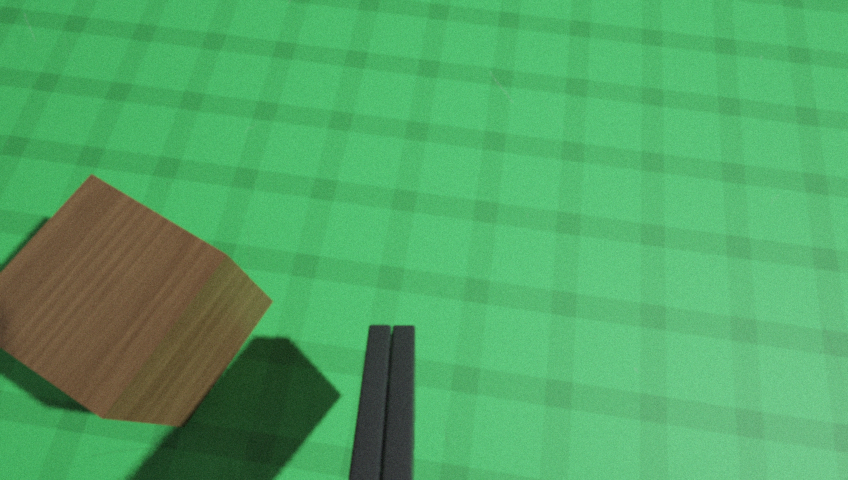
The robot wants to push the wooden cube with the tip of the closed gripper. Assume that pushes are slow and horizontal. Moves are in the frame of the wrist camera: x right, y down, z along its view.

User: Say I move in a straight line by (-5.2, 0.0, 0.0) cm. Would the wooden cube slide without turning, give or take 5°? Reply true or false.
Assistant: false
